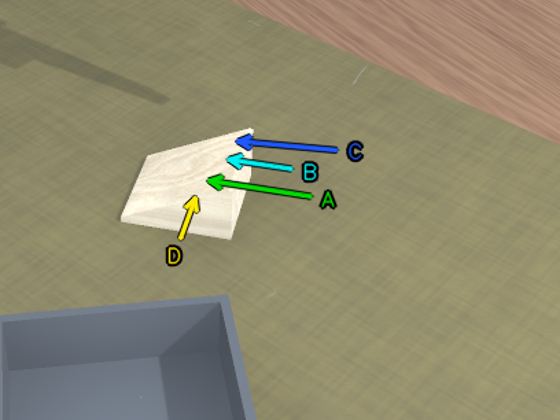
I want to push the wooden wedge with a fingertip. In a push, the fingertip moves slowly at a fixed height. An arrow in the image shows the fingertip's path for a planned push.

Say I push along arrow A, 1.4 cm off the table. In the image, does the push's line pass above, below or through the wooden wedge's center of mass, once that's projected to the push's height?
Through it

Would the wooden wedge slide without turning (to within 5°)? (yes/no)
yes
